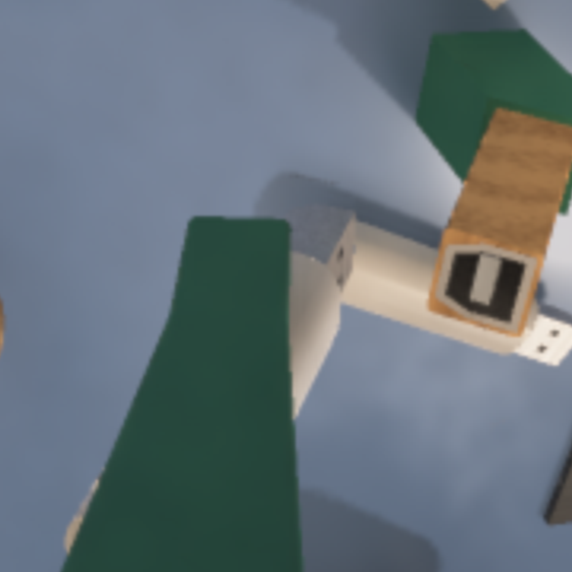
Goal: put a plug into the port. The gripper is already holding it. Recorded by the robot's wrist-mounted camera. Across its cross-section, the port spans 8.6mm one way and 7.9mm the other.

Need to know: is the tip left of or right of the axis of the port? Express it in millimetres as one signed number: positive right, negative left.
-18
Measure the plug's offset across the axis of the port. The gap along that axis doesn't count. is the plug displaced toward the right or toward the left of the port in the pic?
toward the left
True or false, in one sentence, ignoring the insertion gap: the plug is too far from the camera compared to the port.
False, it is not too far from the camera.
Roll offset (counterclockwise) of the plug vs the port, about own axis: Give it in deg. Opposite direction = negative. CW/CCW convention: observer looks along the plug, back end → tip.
6.2
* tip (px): [322, 234]
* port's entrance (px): [483, 283]
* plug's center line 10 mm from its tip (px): [294, 284]
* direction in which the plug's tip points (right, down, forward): [0.36, -0.49, 0.80]
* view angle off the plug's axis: 36.5 degrees
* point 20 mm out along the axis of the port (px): [444, 394]
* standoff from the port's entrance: 6 mm
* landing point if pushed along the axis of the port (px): [337, 208]
